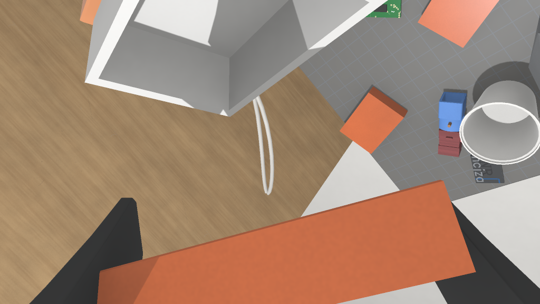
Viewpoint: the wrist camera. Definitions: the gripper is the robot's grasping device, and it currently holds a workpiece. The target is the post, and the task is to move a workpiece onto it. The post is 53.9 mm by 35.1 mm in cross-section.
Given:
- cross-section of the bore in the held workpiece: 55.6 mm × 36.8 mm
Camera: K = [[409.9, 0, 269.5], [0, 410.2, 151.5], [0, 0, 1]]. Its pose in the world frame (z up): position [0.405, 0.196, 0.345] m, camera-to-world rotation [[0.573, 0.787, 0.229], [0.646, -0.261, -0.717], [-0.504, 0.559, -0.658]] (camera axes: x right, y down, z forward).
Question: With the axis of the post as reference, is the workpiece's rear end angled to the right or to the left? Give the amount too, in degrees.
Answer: 13 degrees right
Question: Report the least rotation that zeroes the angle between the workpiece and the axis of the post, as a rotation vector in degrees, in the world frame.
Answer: [4, -12, -3]
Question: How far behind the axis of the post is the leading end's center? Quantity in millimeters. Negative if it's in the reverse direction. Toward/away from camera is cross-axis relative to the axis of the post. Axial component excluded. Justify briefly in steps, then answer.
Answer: Leading end at (275, 231), post at (215, 45)
Gap along the axis ≈ 31.6 mm
Pushed straight on, it lands at (272, 90)
Its miss has a component of 43.8 px away from the viewer
Scale that way ≈ 2.51 px/mm
Offset = 43.8 / 2.51 = 17.5 mm
Answer: 17.5
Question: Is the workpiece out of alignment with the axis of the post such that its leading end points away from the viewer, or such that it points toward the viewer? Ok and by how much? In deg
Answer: 4 degrees toward
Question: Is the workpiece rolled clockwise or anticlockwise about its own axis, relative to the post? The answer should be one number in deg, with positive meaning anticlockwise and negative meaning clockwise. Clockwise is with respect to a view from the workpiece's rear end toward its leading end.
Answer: -43
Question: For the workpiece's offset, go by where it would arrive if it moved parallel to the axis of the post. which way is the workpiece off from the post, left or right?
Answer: right
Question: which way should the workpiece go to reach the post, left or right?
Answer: left
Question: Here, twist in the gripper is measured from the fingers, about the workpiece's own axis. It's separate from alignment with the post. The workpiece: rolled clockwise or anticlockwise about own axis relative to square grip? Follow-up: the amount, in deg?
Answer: 14 degrees anticlockwise
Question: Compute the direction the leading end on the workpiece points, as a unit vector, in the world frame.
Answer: [-0.82, -0.08, -0.57]
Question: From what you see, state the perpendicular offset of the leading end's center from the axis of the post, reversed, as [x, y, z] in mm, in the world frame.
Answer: [-14.5, 6.9, 13.5]
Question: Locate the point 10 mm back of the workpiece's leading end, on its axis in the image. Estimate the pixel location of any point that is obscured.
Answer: (288, 282)
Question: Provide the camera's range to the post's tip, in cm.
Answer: 7.9 cm
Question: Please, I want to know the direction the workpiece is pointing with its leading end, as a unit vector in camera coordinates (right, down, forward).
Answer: [-0.24, -0.94, 0.24]
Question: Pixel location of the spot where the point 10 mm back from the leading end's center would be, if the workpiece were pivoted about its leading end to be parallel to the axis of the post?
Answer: (276, 284)
